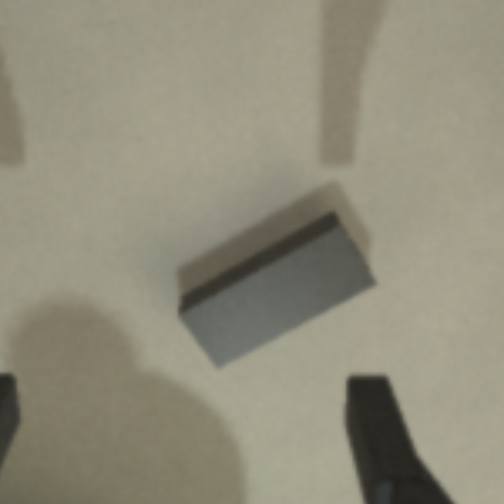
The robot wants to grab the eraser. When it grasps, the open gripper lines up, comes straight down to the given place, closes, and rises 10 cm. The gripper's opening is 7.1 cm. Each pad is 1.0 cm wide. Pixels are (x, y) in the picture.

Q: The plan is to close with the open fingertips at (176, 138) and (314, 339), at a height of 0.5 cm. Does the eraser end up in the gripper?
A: Yes.
